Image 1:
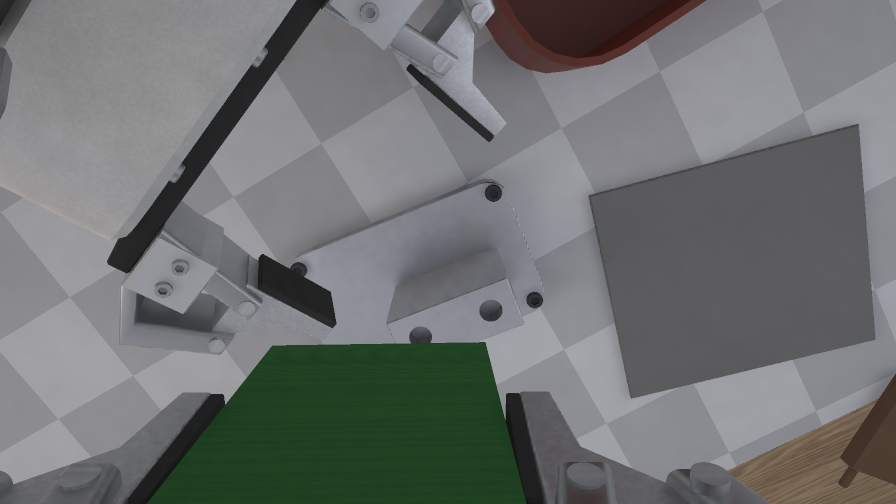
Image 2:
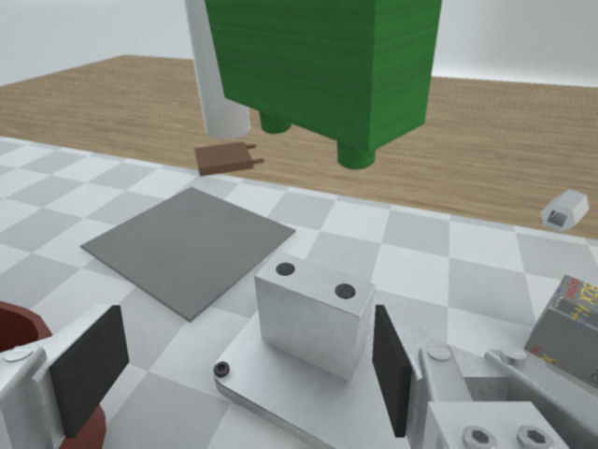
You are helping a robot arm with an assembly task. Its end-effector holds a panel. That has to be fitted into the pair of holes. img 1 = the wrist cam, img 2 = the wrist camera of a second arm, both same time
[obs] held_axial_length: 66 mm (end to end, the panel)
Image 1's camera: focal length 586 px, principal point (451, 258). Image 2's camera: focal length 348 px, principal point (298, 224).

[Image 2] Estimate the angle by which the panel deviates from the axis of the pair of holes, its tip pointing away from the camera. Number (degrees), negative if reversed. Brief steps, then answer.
Tip at (312, 143)
20 mm back along its center line: (306, 47)
If it were straight, that would be at (313, 46)
The difference has a component of 0.7 px nearer to the camera
At about 0.91 px/mm, that's 0.7 / 0.91 = 0.8 mm
Its back end leans asin(0.8 / 20) = 2° that way, so its tip points further from the camera
So: 2
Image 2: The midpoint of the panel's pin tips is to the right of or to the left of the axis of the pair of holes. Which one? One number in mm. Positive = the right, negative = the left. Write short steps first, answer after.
Tip at (312, 143), pair of holes at (314, 279)
Gap along the axis ≈ 68.3 mm
Pushed straight in, it lands at (309, 332)
Its miss has a component of 3.5 px to the left
Scale that way ≈ 2.69 px/mm
Offset = 3.5 / 2.69 = 1.3 mm
So: -1.3
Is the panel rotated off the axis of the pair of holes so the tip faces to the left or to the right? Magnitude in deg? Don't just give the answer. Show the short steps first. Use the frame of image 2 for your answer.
Tip at (312, 143)
20 mm back along its center line: (306, 47)
If it were straight, that would be at (313, 46)
The difference has a component of 7.2 px to the left
At about 5.16 px/mm, that's 7.2 / 5.16 = 1.4 mm
Its back end leans asin(1.4 / 20) = 4° that way, so its tip points to the right
So: 4 deg right
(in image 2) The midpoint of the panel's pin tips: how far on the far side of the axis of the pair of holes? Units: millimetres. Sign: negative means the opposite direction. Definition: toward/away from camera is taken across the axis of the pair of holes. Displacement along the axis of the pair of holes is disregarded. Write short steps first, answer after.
Image 2: tip at (312, 143), pair of holes at (314, 279)
Image 1: tip at (383, 363), pair of holes at (455, 324)
Let g be the gap along the axis, d the offset away from image 2's camera, and s the offset to the right in image 2
s ≈ -1.3 mm
In image 2 it looks 30.6 mm out along the axis: 0.71 g + 0.71 d = 30.6
In image 1 it looks -17.0 mm across the axis (right is positive): 0.71 d - 0.7 s = -17.0
Solving: g = 68.3 mm, d = -25.2 mm
So: -25.2
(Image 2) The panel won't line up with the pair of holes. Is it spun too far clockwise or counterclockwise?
It's spun 22° too far clockwise.
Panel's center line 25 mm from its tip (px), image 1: (372, 412)
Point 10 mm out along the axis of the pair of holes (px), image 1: (456, 335)
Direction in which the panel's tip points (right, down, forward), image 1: [-0.03, -0.20, 0.98]
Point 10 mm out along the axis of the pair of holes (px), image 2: (314, 261)
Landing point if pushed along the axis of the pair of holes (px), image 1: (404, 275)
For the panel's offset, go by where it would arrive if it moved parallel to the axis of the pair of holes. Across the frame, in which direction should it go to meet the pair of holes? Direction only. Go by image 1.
right
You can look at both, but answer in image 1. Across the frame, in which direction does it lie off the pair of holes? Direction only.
left
